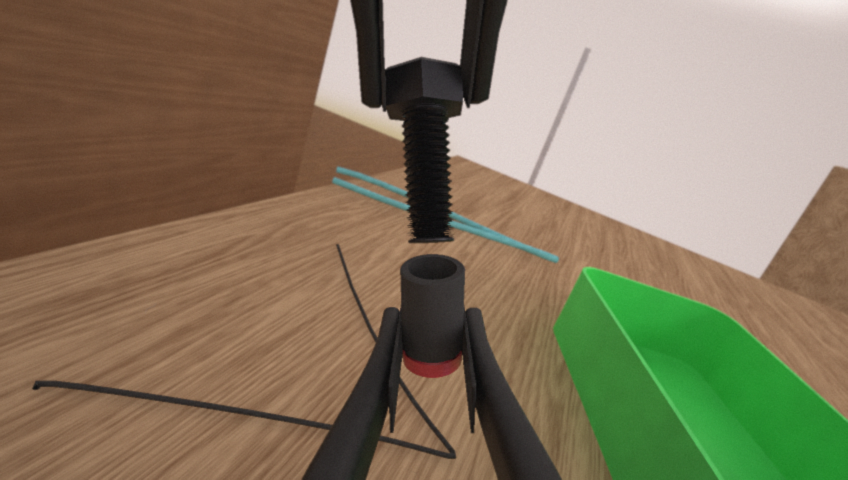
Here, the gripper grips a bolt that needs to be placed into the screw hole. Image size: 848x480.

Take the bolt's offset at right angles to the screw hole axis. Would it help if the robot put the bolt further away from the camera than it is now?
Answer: Yes

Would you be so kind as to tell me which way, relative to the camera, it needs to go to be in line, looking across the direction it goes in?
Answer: Away from the camera

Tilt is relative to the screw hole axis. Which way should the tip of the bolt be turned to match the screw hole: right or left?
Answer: Left

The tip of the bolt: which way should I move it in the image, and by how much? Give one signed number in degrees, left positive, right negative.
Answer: 3°

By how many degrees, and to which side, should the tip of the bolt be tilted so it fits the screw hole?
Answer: 3° to the left

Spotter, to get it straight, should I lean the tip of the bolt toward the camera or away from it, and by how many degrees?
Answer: Away from the camera, 27°

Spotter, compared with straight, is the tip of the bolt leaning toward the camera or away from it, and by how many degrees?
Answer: Toward the camera, 27°
